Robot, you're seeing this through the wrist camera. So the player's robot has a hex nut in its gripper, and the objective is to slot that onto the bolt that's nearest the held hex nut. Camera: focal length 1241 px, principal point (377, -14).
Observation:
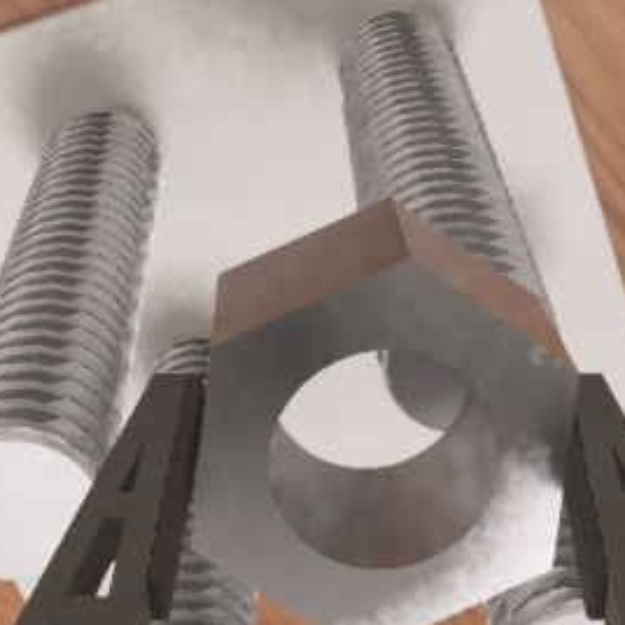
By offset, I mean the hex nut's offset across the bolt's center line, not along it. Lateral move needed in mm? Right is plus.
12.8 mm
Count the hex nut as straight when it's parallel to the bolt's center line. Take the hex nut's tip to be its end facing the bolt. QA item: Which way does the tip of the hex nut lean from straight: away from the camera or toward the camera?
The tip leans 11° away from the camera.
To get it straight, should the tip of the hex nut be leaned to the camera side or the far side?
Lean it 11° to the camera side.
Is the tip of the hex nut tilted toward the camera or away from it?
away
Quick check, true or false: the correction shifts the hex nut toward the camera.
False
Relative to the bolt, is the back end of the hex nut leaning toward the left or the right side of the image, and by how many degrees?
Toward the right side, 2 degrees
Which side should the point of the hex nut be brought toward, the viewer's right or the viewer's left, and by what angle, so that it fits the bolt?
The viewer's right, 2°
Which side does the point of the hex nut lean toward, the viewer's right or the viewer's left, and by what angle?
The viewer's left, 2°
